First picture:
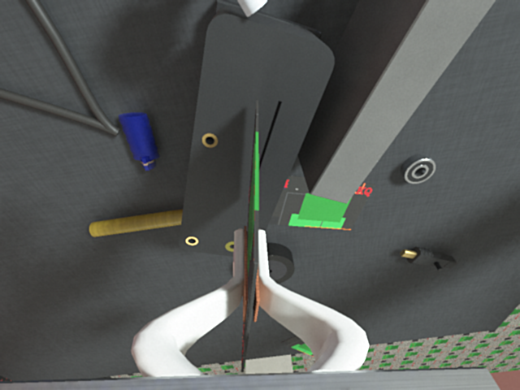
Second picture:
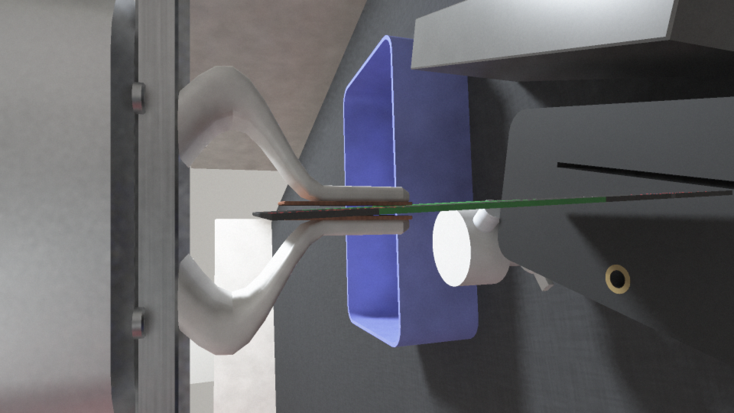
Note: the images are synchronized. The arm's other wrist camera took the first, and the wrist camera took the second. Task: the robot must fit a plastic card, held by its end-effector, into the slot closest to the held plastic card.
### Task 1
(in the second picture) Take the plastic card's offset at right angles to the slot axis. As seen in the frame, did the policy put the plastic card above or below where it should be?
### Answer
Below

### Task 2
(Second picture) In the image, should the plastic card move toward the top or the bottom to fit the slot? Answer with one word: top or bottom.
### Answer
top

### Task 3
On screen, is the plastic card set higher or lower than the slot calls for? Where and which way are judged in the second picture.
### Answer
lower

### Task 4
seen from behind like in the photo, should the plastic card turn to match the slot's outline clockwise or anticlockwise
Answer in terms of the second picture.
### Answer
clockwise

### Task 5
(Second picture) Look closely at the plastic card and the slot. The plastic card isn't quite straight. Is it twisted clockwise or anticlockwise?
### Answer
anticlockwise

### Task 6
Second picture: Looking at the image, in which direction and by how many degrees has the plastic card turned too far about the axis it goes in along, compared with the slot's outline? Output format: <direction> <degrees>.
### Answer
counterclockwise 10.5

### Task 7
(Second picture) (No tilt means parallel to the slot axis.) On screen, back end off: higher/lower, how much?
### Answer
Lower, 2.9°

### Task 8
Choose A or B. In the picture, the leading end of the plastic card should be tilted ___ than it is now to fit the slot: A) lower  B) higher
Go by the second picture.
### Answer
A

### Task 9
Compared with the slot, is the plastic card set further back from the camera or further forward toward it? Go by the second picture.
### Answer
Further back
